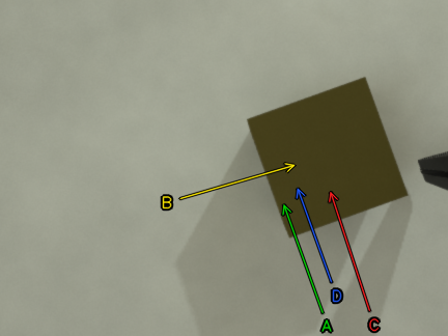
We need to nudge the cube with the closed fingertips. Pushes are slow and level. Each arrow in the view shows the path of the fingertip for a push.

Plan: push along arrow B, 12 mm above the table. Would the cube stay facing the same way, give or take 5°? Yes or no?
Yes
